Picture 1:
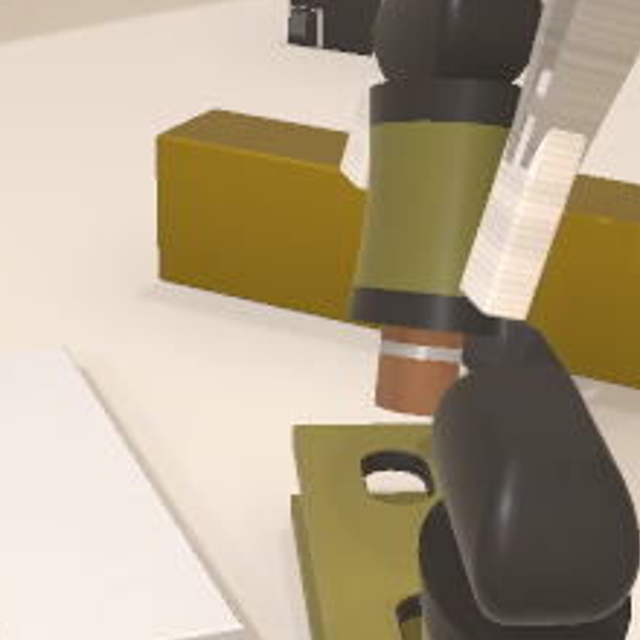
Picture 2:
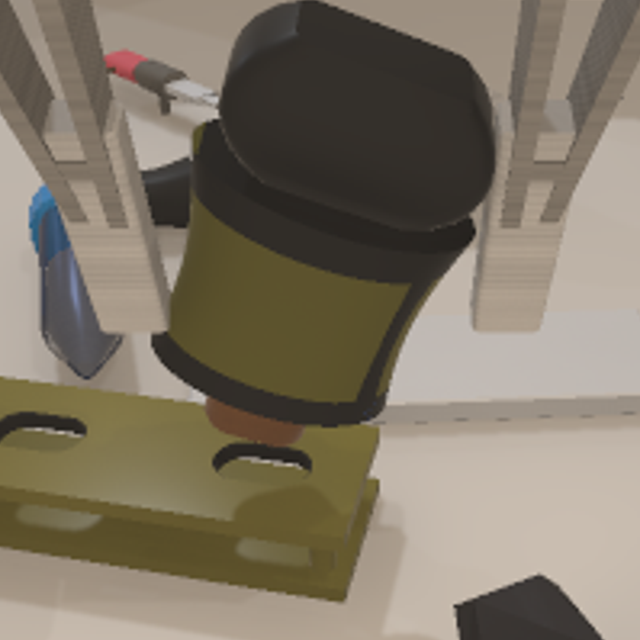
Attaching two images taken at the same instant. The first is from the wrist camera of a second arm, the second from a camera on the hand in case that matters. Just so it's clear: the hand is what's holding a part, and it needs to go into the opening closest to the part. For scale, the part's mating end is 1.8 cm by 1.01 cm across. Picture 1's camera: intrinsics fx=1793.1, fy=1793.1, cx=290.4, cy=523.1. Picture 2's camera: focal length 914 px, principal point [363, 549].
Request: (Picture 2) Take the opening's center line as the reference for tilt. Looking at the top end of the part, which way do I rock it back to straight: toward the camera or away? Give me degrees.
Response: Away from the camera, 13.9°
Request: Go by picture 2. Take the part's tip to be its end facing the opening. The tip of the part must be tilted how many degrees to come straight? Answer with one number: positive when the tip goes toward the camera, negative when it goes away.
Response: +13.9°
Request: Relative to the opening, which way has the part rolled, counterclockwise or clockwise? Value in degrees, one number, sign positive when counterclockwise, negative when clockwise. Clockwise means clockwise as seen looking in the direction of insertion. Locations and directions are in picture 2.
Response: 11.0
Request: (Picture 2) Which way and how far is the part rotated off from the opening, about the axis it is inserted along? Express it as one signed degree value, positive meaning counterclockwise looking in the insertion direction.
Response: +11.0°
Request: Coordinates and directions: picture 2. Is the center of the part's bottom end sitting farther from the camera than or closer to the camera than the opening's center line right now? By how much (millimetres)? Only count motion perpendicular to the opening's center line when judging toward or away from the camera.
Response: closer, 1.9 mm
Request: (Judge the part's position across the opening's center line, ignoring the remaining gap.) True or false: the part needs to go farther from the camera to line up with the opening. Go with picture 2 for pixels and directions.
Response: True
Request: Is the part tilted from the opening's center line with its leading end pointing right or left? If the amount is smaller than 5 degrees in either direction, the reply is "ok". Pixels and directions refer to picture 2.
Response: left
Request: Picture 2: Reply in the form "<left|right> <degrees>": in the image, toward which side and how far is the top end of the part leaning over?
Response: right 17.1
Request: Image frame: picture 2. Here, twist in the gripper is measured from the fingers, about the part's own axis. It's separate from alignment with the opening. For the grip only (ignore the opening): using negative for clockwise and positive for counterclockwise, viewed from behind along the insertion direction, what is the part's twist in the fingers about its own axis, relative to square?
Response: -3.1°
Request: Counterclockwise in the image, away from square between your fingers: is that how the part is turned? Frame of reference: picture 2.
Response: No
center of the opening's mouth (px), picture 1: [397, 476]
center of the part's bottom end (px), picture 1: [413, 411]
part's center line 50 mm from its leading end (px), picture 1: [448, 92]
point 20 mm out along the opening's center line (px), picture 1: [403, 363]
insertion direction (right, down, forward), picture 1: [-0.02, 0.87, 0.49]
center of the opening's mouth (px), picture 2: [262, 463]
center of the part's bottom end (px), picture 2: [253, 420]
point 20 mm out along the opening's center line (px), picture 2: [253, 374]
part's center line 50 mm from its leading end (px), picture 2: [339, 185]
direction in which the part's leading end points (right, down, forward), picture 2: [-0.32, 0.52, 0.79]
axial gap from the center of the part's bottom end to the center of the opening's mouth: 11.6 mm
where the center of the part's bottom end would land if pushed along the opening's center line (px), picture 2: [259, 470]
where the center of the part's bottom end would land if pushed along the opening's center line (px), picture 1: [409, 476]
